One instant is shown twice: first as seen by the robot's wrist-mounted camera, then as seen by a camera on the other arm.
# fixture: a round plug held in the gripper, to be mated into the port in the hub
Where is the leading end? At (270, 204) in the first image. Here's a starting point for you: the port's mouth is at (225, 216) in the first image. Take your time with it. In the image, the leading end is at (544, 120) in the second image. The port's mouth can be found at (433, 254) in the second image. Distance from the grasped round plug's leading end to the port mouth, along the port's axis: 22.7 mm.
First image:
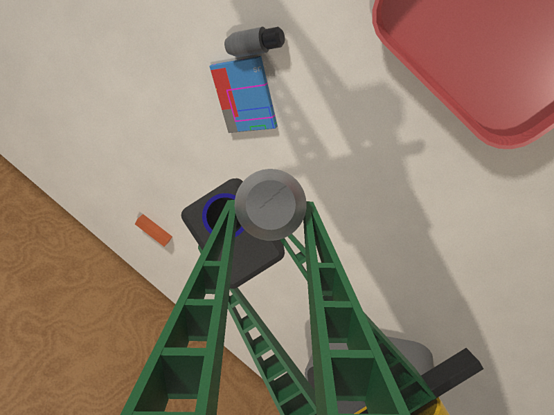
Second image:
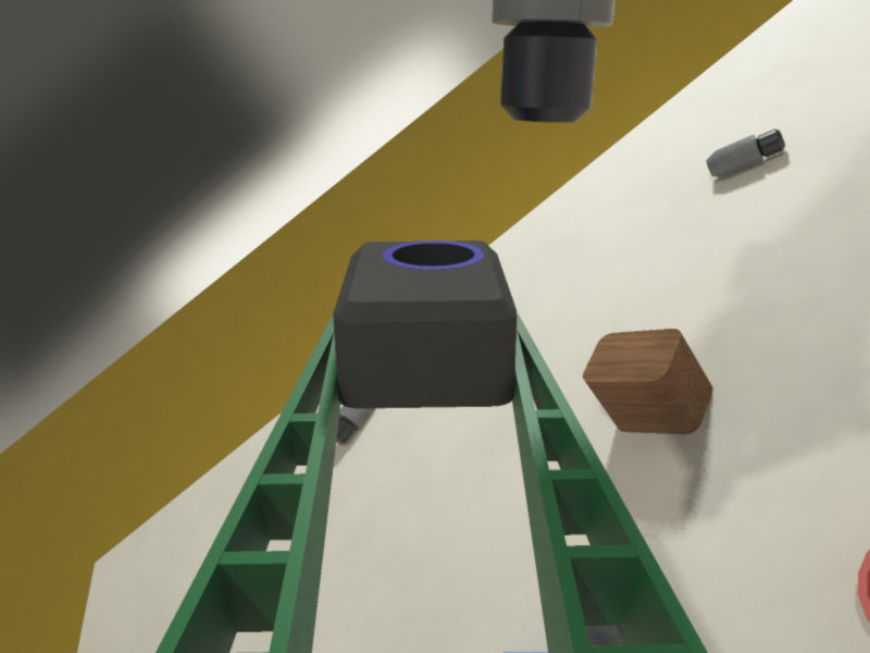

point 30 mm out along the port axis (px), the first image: (216, 224)
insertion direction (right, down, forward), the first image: [-0.01, -0.07, 1.00]
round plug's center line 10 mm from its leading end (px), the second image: (549, 52)
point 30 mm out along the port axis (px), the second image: (431, 70)
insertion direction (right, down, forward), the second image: [0.01, 0.93, 0.37]
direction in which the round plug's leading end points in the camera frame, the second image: [-0.03, 0.94, 0.33]
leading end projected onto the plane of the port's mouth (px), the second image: (537, 259)
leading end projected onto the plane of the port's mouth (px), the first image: (270, 200)

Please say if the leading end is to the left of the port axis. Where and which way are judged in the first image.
no

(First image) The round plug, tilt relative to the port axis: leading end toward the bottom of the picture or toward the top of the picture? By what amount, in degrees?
3° down

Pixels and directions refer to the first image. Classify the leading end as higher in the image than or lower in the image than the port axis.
higher

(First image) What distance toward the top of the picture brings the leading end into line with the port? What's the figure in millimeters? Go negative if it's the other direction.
-6.0
